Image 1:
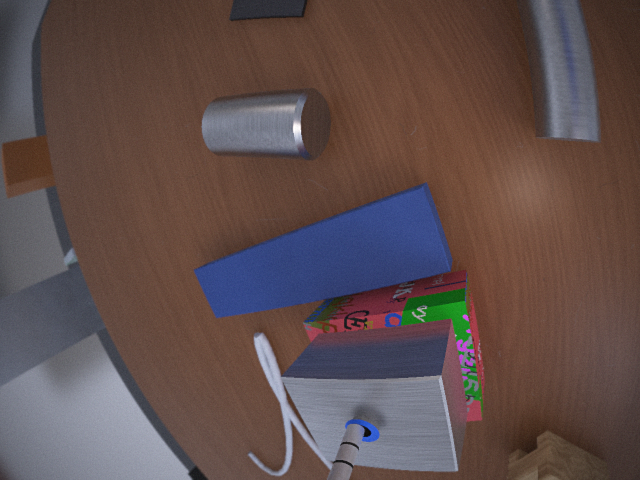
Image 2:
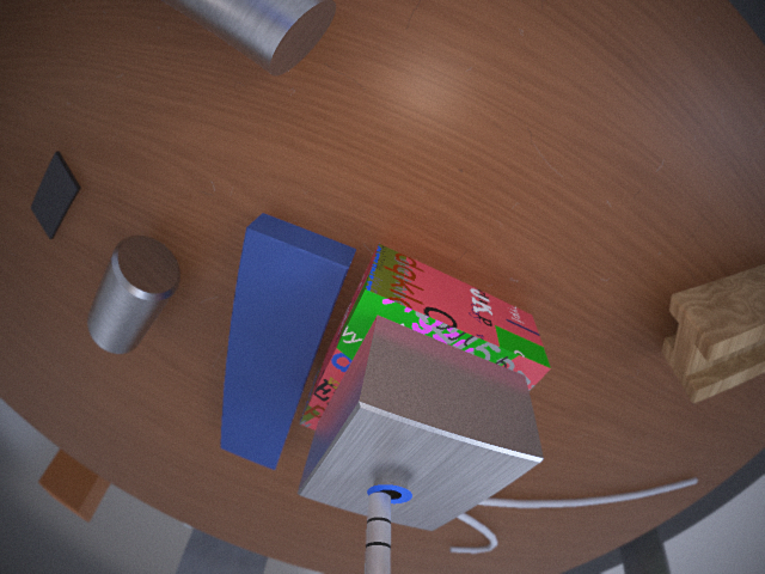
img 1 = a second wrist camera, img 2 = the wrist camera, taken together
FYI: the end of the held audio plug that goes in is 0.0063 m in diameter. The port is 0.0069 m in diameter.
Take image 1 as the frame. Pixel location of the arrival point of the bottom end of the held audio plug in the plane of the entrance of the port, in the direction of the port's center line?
(356, 426)
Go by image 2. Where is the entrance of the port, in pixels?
(389, 494)
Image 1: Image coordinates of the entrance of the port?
(362, 430)
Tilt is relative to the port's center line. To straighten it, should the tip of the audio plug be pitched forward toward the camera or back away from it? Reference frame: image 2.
The tip should be pitched forward toward the camera.
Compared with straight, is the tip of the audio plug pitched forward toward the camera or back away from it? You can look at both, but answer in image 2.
The tip is pitched back away from the camera.
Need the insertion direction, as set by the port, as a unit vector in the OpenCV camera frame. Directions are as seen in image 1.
[0.45, -0.29, 0.85]
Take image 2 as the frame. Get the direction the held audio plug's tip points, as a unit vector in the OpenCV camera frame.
[0.02, -0.44, 0.90]
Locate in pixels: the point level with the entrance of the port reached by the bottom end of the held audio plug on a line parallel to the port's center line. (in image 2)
(379, 493)
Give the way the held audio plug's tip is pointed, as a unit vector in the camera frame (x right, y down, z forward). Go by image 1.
[0.32, -0.30, 0.90]
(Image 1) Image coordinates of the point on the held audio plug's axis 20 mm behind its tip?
(340, 473)
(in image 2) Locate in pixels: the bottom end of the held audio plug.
(379, 495)
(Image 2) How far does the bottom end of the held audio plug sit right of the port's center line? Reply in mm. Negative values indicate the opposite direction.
-2.8
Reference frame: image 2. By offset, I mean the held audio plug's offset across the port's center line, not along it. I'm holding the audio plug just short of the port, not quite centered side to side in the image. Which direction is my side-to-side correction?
Rightward.
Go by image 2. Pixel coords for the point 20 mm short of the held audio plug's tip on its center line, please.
(377, 558)
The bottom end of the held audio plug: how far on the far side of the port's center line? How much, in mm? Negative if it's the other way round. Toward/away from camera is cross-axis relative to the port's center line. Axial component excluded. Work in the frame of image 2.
0.3
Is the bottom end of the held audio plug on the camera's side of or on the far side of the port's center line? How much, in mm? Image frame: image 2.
far side, 0.3 mm
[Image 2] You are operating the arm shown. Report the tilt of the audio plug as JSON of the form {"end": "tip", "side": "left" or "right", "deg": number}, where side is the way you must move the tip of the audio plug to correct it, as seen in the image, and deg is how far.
{"end": "tip", "side": "right", "deg": 5}
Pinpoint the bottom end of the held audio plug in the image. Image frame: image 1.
(356, 427)
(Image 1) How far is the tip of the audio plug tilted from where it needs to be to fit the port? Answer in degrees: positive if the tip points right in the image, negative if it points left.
-8°
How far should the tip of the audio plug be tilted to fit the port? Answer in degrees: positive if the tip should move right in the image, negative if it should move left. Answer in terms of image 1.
+8°
